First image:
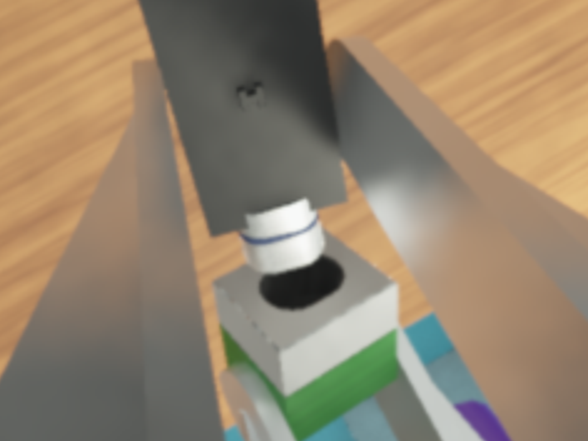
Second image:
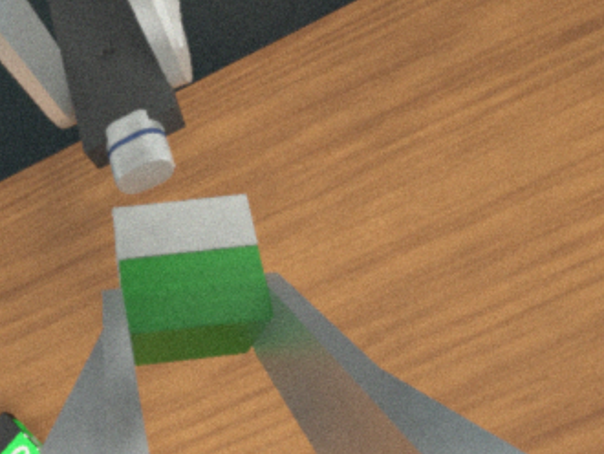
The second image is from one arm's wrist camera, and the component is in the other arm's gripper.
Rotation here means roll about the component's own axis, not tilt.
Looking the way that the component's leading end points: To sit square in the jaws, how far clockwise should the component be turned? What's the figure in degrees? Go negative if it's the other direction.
0.4
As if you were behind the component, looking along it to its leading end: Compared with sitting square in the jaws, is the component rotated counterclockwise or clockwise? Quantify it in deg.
Counterclockwise, 0.4°
